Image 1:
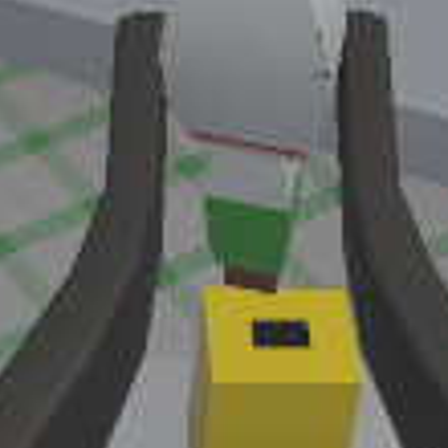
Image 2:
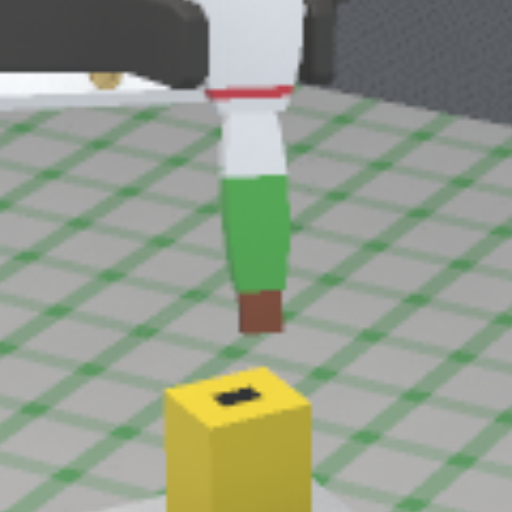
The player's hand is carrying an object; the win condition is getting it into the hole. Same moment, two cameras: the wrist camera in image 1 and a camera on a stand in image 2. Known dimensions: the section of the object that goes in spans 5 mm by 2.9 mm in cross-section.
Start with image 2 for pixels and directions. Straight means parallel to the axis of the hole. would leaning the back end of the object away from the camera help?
no
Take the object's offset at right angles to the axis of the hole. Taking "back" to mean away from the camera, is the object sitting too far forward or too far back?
too far back
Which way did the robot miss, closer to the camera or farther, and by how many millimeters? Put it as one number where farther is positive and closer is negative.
+1.8 mm
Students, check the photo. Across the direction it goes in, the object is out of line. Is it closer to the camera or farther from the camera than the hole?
Farther
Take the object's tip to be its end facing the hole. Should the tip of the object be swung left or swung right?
It should be swung left.
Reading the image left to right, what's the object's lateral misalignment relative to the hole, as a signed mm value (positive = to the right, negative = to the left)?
+3.1 mm
